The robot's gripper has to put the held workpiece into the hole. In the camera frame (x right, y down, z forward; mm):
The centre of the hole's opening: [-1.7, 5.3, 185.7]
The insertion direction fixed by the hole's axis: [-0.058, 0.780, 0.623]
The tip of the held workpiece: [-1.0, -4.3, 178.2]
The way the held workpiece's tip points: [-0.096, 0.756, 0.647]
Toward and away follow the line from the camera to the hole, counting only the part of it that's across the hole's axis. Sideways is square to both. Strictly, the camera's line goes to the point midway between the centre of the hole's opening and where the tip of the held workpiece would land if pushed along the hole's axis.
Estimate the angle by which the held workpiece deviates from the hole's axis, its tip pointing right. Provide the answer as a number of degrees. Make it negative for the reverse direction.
-2

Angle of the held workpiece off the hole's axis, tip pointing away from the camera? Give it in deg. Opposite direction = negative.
2

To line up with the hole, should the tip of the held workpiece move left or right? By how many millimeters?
0.0 mm
